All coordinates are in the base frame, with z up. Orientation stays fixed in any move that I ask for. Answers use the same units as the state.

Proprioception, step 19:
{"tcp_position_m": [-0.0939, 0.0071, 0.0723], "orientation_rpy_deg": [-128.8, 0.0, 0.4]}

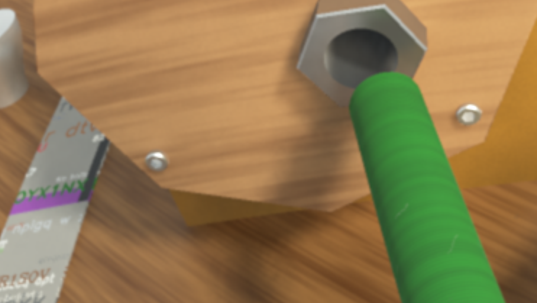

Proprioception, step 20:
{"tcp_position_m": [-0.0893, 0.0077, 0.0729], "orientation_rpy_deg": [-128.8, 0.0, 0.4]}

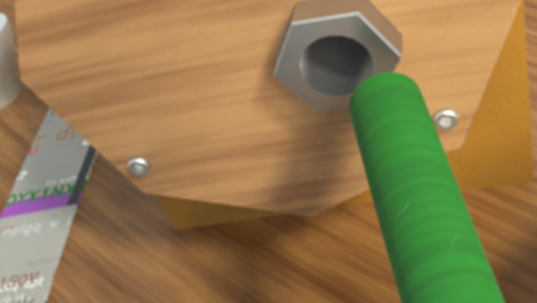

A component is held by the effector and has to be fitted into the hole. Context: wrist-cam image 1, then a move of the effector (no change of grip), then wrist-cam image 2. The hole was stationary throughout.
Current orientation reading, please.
[-128.8, 0.0, 0.4]
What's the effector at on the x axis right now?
-0.0893 m
